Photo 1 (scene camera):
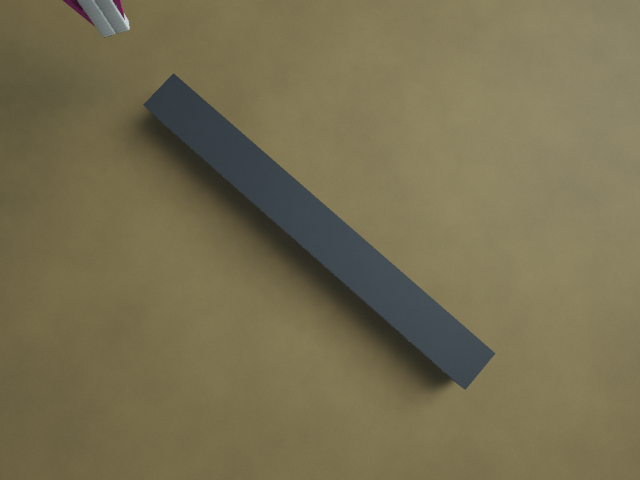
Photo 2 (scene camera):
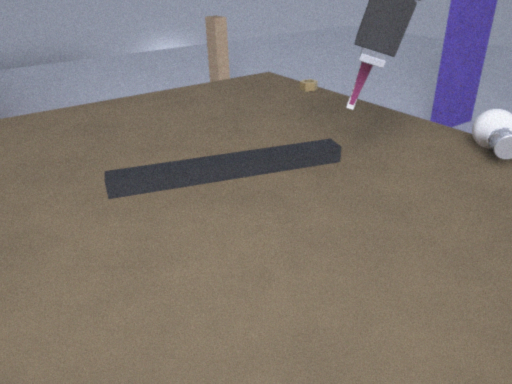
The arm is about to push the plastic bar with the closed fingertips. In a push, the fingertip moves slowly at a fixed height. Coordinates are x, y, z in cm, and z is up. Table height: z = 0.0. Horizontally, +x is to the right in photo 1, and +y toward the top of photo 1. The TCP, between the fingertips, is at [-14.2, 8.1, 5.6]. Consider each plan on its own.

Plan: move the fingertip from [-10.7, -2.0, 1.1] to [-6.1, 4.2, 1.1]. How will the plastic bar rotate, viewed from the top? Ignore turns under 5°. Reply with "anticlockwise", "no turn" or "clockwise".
clockwise

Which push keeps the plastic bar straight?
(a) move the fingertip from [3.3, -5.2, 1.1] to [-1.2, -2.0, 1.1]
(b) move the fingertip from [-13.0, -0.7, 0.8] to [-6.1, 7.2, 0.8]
(a)

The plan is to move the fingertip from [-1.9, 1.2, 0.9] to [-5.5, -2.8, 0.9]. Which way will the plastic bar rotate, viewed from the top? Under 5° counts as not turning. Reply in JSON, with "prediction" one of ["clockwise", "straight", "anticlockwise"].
{"prediction": "clockwise"}

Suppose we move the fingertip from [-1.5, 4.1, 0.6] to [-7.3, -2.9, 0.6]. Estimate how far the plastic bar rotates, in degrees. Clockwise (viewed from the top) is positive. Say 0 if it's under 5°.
-24

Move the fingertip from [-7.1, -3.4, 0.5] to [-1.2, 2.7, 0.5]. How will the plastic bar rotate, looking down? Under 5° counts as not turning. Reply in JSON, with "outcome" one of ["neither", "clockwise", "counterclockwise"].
{"outcome": "counterclockwise"}

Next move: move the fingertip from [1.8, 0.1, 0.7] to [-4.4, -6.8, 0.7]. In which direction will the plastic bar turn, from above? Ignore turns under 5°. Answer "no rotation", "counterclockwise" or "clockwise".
clockwise

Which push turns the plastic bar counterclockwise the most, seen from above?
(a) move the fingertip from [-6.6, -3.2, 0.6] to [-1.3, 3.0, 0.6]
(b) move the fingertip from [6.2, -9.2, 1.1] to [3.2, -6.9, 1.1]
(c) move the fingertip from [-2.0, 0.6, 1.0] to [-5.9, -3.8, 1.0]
(a)

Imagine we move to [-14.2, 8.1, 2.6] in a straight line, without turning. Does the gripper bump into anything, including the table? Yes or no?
No

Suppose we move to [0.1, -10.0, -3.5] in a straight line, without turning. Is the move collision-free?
No.

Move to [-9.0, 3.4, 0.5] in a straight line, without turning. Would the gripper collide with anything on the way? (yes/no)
yes
